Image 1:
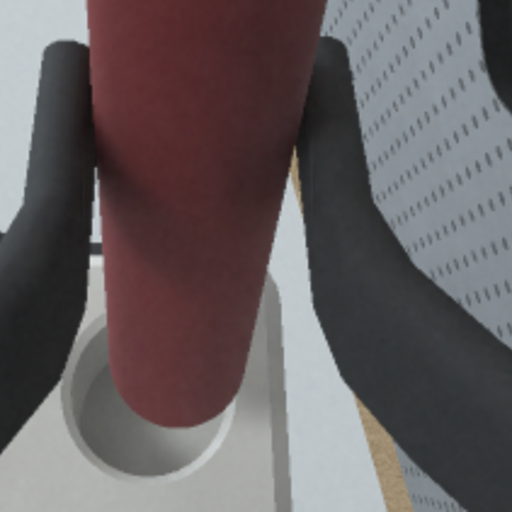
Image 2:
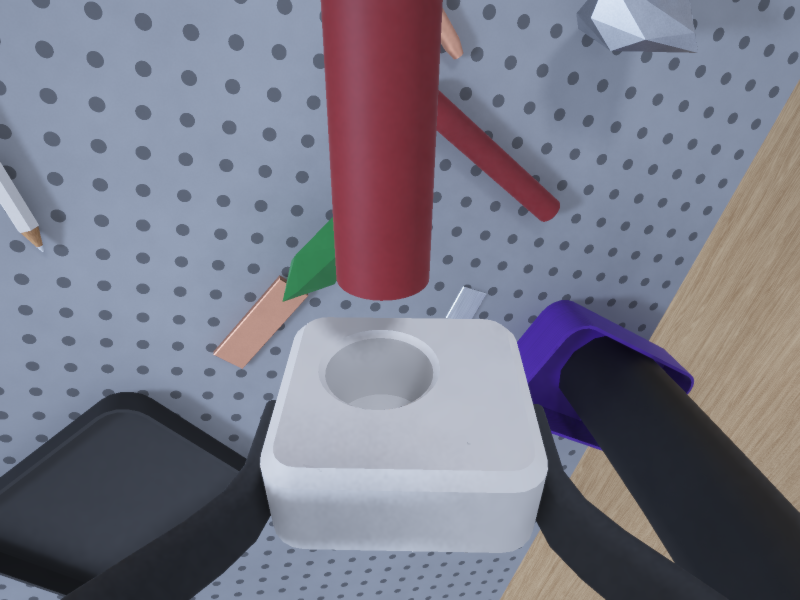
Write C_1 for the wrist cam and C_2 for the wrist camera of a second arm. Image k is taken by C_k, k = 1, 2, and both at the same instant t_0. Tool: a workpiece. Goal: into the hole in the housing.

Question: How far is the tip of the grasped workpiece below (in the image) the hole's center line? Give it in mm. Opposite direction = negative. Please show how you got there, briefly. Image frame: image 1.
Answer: Leading end at (177, 354), hole at (148, 388)
Gap along the axis ≈ 17.3 mm
Pushed straight in, it lands at (180, 394)
Its miss has a component of 6.4 px toward the bottom of the picture
Scale that way ≈ 8.15 px/mm
Offset = 6.4 / 8.15 = 0.8 mm
=> +0.8
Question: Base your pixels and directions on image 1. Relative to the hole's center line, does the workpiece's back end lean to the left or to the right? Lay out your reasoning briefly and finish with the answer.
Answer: Leading end at (177, 354)
50 mm back along its center line: (190, 193)
If it were straight, that would be at (167, 189)
The difference has a component of 22.8 px to the right
At about 11.16 px/mm, that's 22.8 / 11.16 = 2.0 mm
Its back end leans asin(2.0 / 50) = 2° that way, so its leading end points to the left
=> Right
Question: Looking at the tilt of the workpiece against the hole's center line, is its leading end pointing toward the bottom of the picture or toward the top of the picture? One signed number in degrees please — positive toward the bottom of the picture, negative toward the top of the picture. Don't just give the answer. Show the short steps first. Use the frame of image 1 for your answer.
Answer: Leading end at (177, 354)
50 mm back along its center line: (190, 193)
If it were straight, that would be at (167, 189)
The difference has a component of 4.3 px toward the bottom of the picture
At about 10.76 px/mm, that's 4.3 / 10.76 = 0.4 mm
Its back end leans asin(0.4 / 50) = 0° that way
=> 0
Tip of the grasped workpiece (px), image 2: (383, 276)
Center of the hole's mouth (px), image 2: (379, 366)
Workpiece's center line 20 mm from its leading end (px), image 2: (382, 164)
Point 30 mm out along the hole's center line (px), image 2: (375, 220)
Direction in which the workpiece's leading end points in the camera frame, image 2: [-0.01, 0.84, 0.54]
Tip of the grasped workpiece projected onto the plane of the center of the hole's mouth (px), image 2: (384, 352)
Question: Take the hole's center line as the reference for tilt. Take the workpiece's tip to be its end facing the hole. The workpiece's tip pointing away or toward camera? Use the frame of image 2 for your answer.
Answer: toward
